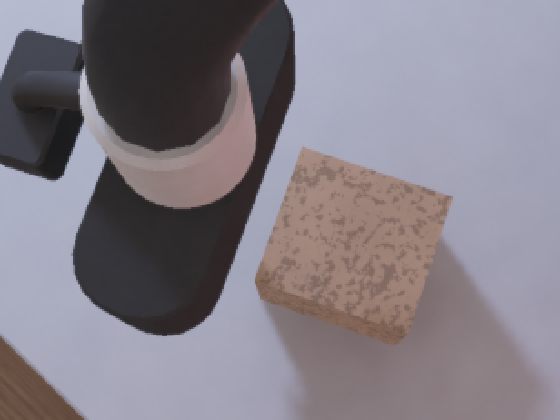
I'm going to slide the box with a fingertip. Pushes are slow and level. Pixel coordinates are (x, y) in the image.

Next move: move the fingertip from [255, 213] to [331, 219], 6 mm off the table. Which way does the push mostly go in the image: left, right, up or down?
right

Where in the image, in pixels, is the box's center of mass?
[351, 251]

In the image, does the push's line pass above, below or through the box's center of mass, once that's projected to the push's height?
Above it

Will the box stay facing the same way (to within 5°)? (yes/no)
no
